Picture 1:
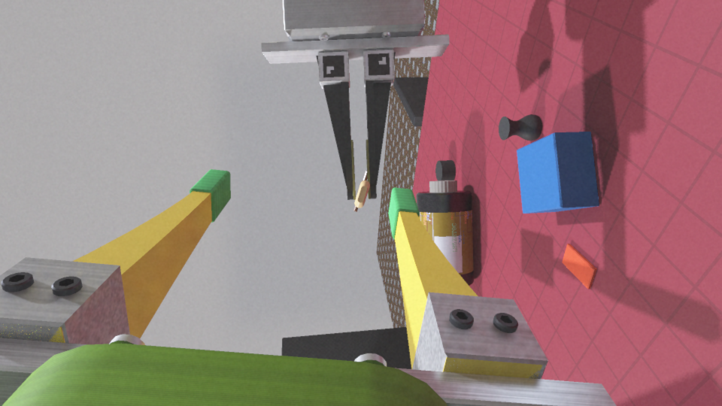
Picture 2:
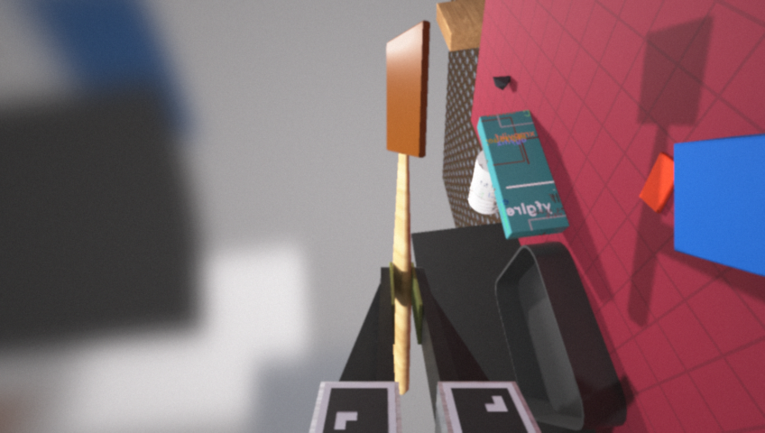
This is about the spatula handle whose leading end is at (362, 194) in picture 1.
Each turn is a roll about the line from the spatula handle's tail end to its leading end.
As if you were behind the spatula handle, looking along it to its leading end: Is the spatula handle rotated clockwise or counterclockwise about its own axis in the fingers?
counterclockwise

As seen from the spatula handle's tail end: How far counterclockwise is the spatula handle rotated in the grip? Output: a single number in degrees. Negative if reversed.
20
